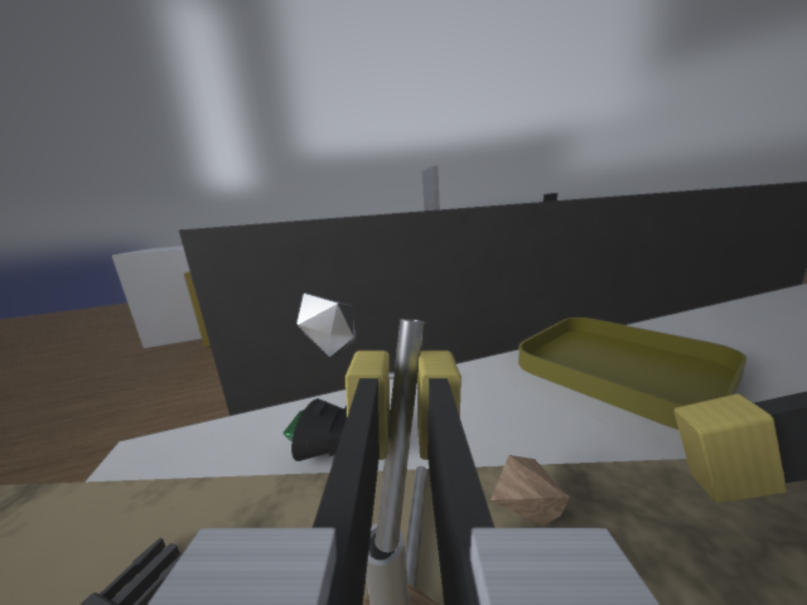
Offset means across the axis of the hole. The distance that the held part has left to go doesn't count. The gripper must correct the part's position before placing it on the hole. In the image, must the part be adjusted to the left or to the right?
To the left
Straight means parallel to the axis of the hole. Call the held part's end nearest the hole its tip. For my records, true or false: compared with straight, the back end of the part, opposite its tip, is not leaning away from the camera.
False
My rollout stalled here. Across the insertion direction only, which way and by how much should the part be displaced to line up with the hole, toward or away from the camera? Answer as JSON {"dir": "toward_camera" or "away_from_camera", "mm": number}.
{"dir": "away_from_camera", "mm": 1.7}
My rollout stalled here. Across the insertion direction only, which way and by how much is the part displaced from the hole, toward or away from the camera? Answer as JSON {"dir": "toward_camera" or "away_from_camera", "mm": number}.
{"dir": "toward_camera", "mm": 1.7}
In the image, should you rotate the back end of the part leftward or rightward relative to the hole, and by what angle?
Leftward, 13°
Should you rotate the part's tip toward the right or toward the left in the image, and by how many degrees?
Toward the right, 13°
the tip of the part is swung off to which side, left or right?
left
